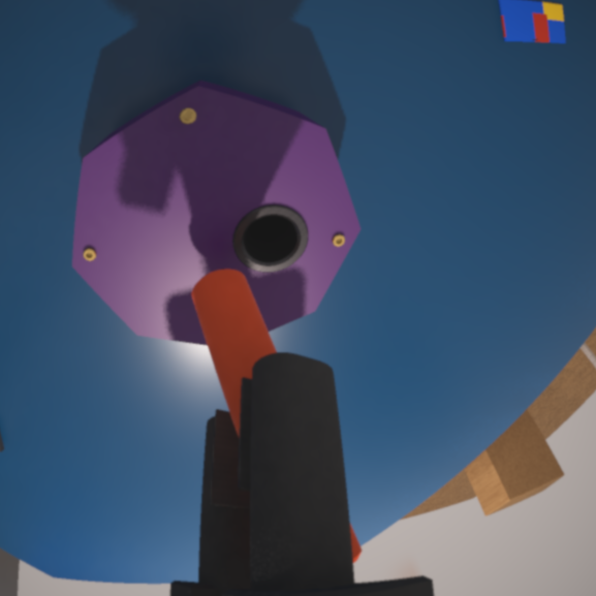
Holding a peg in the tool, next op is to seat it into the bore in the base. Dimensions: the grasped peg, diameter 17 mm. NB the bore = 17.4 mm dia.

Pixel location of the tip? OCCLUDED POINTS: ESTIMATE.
(217, 285)

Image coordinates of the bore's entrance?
(271, 241)

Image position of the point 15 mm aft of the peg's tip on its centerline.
(232, 325)

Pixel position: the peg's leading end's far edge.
(221, 297)

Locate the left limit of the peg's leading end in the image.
(196, 293)

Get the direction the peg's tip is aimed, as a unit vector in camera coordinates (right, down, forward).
[-0.36, -0.83, 0.42]

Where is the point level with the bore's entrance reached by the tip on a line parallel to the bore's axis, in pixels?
(216, 266)

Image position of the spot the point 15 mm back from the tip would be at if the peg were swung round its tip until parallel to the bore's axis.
(220, 317)

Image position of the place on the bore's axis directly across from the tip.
(277, 258)

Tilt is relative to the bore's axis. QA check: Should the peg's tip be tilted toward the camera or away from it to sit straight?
The tip should be tilted 19° away from the camera.

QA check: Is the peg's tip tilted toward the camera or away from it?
The tip is tilted 19° toward the camera.

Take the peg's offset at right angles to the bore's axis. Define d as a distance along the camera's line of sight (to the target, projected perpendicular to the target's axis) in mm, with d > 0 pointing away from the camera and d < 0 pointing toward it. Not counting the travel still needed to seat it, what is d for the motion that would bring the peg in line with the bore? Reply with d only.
-5

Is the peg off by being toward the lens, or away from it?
Away from the lens, 5 mm.

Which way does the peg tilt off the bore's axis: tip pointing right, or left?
left

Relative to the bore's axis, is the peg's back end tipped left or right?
right

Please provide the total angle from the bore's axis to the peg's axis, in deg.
21
